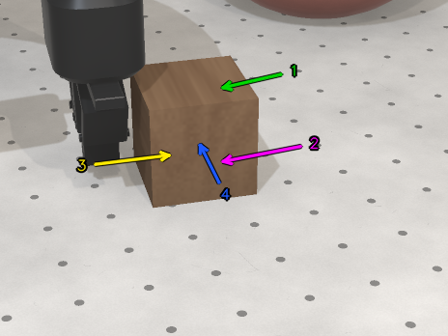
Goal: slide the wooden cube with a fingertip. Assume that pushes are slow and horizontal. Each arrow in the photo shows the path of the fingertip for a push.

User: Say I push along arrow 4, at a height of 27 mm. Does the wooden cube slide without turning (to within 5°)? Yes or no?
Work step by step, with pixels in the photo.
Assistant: The push goes from [219, 182] to [200, 145].
In the photo, it goes mostly up.
The center of mass is at [192, 129].
The push's line passes through the center of mass.
Pushing up, through the center of mass, slides it with almost no turn.
Answer: Yes
